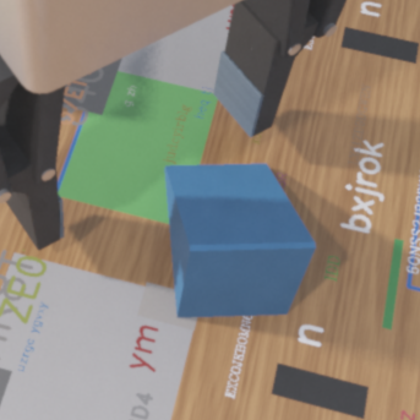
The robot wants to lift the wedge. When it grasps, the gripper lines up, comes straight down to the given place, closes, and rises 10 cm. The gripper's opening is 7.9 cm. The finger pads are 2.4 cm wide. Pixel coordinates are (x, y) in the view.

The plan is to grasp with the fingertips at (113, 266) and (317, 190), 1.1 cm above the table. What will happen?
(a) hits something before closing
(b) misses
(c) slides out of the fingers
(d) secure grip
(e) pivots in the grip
d
